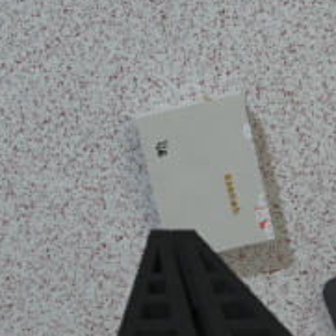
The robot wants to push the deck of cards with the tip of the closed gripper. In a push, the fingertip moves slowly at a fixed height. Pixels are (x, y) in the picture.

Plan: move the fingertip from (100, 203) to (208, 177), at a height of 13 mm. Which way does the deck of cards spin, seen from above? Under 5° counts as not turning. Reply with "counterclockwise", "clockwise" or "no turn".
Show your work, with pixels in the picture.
In the picture, it goes mostly right.
The center of mass is at (203, 175).
The push's line passes through the center of mass.
Pushing right, through the center of mass, slides it with almost no turn.
Answer: no turn
